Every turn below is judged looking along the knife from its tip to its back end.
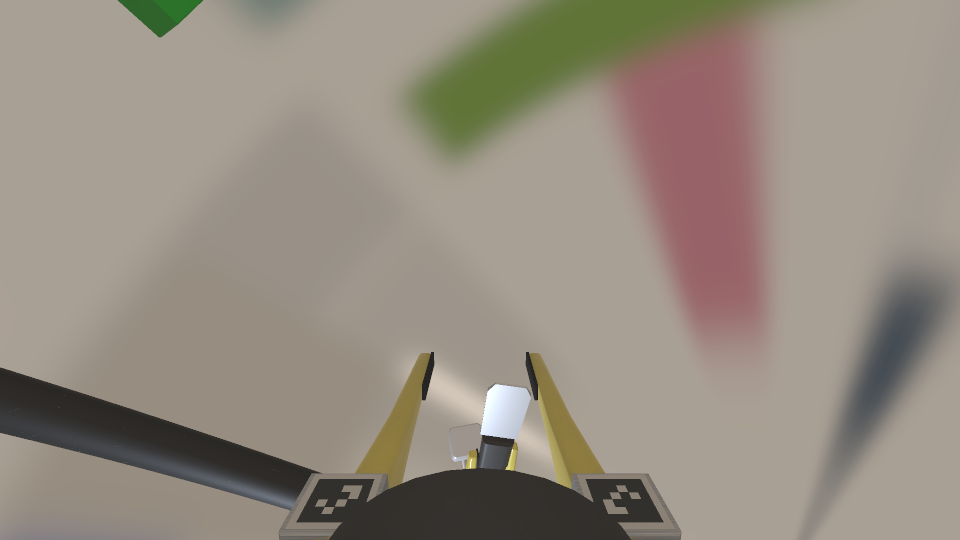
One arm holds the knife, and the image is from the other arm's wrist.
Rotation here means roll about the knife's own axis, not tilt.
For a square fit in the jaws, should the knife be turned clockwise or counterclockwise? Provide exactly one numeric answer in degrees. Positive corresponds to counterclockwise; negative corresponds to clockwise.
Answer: +18
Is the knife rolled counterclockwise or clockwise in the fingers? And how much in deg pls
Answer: Clockwise, 18 degrees
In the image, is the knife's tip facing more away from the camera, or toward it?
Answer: Toward
